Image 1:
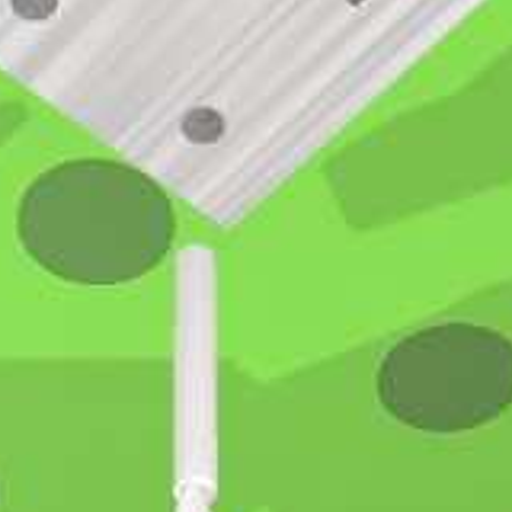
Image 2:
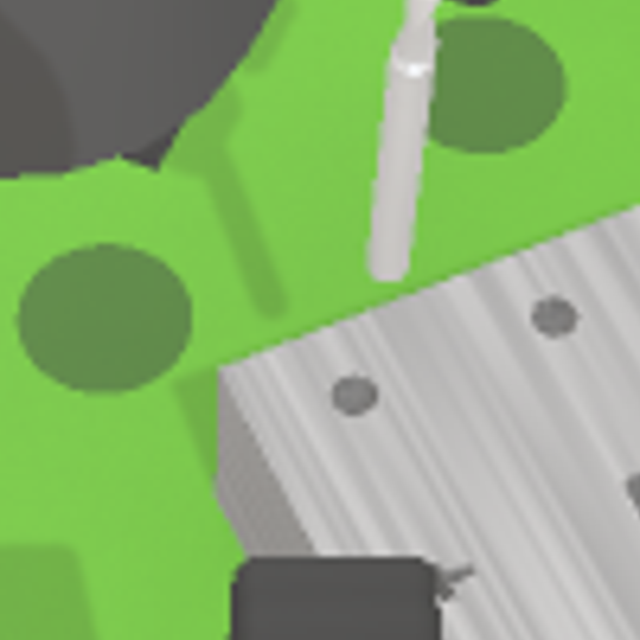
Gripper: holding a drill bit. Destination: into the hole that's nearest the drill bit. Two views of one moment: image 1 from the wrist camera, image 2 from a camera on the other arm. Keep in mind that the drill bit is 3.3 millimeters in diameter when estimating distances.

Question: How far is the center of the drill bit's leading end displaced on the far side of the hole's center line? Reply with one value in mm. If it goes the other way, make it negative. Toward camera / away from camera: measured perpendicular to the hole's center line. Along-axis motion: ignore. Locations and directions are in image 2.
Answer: 0
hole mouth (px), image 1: (203, 125)
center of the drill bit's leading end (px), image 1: (195, 257)
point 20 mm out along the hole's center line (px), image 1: (203, 275)
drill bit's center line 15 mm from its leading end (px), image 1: (195, 382)
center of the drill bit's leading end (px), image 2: (387, 267)
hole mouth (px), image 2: (354, 395)
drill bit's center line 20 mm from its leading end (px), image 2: (405, 114)
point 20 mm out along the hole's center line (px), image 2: (368, 264)
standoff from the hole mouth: 19 mm
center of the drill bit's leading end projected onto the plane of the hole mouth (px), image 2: (372, 394)
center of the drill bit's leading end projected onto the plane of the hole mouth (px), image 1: (195, 112)
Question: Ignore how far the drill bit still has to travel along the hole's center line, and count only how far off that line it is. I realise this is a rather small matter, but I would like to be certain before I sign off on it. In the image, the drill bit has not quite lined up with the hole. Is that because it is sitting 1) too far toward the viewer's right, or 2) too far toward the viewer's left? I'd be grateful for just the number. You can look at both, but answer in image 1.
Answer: 2
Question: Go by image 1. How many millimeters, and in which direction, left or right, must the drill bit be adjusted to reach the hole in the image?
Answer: 1 mm, right
